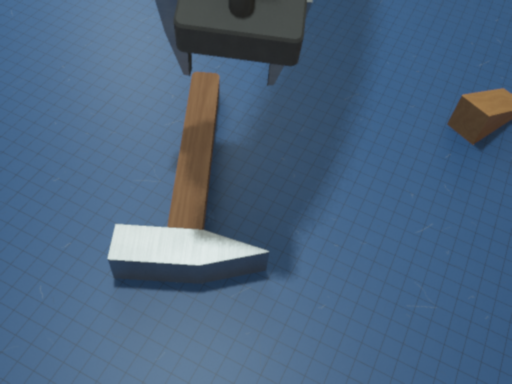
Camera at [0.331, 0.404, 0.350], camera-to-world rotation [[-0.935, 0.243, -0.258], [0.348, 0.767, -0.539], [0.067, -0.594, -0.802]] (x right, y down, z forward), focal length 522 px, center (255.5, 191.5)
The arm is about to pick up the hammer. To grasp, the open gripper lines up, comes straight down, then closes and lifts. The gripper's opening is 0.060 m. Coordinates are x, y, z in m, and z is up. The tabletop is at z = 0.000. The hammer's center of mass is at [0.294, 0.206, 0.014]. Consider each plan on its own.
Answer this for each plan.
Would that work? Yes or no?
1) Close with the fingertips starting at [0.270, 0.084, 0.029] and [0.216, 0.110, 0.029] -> No
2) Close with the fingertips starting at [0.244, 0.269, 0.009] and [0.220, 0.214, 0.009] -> No
